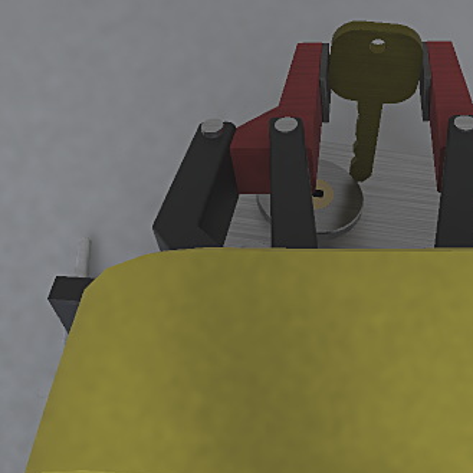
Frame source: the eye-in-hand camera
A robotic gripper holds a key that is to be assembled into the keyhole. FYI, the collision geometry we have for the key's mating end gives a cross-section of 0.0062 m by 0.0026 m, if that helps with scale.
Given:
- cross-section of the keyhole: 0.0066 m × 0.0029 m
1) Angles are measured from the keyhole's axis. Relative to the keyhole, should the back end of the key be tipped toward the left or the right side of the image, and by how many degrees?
Toward the right side, 4.3 degrees
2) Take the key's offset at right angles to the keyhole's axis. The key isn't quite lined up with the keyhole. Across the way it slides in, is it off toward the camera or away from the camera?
away
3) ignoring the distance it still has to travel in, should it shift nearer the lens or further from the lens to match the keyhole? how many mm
nearer the lens, 9.2 mm
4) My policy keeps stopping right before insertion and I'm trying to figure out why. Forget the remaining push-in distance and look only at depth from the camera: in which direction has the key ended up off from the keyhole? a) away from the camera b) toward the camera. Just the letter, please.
a
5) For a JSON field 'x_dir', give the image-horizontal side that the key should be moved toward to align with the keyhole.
left
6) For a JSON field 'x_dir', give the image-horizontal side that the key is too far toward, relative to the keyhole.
right
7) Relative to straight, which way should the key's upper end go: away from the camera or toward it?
Its upper end should go away from the camera.
